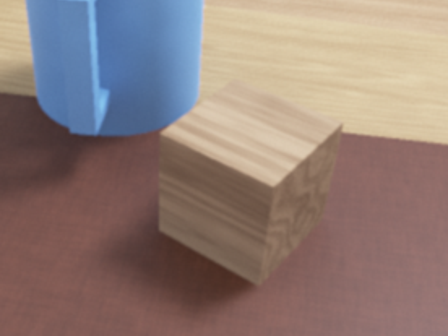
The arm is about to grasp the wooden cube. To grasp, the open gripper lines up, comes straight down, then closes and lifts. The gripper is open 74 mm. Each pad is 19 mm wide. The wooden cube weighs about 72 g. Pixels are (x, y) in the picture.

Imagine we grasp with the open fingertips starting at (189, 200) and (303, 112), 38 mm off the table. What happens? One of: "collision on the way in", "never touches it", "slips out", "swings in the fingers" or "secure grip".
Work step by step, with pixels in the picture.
Way in: clear.
The fingers overlap it by 12 mm from their tips.
Width at the pads: 49 mm
Once gripped, the pads press on it head-on.
Weight: about 72 g
Center of mass: (246, 178), 1 mm horizontally from the middle of where it's gripped
The pads can hold that.
Answer: secure grip
